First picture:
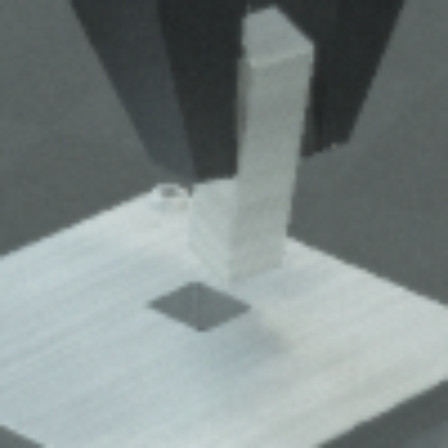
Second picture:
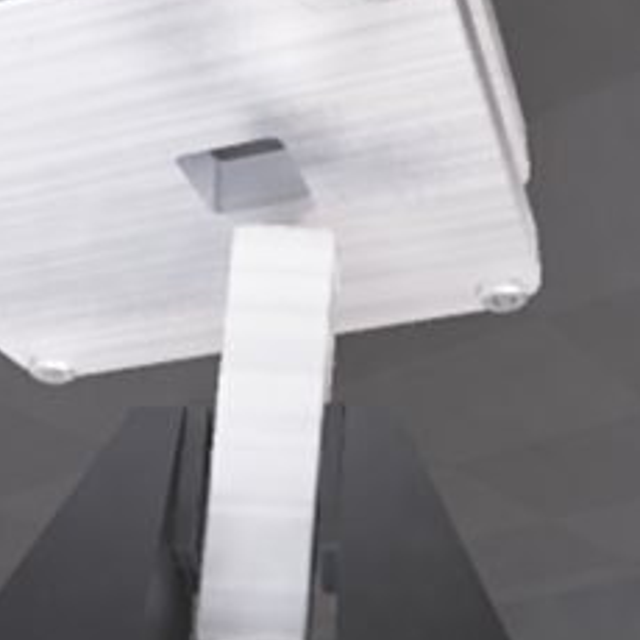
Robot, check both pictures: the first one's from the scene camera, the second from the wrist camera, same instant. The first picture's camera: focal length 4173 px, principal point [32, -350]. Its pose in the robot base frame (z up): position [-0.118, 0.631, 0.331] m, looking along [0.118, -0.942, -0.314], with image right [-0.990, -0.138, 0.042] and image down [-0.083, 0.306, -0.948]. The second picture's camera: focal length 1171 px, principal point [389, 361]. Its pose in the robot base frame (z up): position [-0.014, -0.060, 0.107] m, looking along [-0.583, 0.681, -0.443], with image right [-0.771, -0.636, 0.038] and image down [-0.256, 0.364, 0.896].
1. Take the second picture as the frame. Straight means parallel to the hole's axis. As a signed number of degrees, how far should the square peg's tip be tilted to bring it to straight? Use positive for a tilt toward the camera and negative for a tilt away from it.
-14°

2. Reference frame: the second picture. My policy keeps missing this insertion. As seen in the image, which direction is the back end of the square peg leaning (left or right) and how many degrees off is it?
Left, 4 degrees

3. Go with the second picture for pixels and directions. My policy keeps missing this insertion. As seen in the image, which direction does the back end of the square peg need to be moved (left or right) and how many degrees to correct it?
Right, 4 degrees

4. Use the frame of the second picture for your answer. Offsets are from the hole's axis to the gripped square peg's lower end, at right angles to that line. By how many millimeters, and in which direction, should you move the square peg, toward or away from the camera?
0.9 mm toward the camera

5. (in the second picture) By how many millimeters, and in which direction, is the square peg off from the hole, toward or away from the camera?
0.9 mm away from the camera

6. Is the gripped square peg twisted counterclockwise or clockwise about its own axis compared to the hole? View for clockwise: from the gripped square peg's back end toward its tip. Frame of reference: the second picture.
Clockwise

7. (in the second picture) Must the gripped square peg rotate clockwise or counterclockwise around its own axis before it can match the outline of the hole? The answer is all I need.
Counterclockwise

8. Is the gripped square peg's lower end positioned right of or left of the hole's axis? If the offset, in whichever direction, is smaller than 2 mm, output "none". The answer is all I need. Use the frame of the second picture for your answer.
Right
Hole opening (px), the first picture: [199, 306]
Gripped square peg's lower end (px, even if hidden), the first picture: [233, 258]
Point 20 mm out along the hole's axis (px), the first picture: [206, 191]
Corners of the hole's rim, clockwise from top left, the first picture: [142, 304], [195, 280], [256, 307], [203, 333]
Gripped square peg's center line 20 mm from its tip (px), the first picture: [247, 161]
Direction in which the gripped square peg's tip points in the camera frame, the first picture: [-0.08, 0.83, 0.55]
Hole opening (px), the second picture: [245, 177]
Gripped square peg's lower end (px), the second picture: [289, 240]
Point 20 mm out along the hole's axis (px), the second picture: [241, 329]
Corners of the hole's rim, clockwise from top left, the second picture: [171, 156], [277, 135], [314, 197], [215, 216]
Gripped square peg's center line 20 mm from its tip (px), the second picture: [275, 411]
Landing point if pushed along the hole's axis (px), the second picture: [289, 183]
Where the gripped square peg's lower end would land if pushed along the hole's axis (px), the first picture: [230, 303]

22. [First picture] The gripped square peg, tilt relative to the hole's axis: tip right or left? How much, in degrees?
Left, 3°

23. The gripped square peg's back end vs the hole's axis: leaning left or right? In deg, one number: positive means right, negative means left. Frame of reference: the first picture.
3

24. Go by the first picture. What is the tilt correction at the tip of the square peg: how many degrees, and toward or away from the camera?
15° toward the camera

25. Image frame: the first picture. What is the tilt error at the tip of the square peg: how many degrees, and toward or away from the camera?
15° away from the camera

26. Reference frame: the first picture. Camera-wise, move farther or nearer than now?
Nearer
